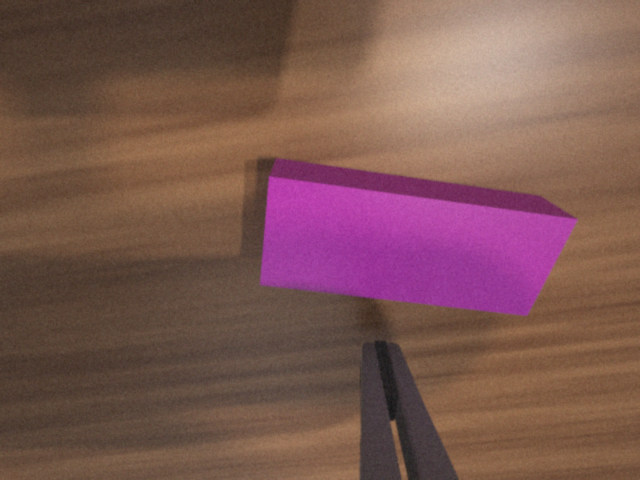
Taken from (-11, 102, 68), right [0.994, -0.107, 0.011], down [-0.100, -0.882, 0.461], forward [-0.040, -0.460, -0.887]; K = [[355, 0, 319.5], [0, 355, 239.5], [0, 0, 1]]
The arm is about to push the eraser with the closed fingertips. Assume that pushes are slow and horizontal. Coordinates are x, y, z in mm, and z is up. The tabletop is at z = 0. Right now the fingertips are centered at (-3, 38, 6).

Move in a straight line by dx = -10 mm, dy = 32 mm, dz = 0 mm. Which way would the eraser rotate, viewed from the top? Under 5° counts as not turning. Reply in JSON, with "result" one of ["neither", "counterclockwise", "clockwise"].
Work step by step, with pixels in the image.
The push goes from (378, 353) to (321, 237).
In the image, it goes mostly up.
The center of mass is at (404, 238).
The push's line passes left of the center of mass.
Pushing up, left of the center of mass, turns it clockwise.
Answer: {"result": "clockwise"}

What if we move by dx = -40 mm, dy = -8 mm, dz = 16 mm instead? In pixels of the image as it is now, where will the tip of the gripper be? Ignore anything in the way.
(204, 453)

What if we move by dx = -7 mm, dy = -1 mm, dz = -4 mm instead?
(350, 347)
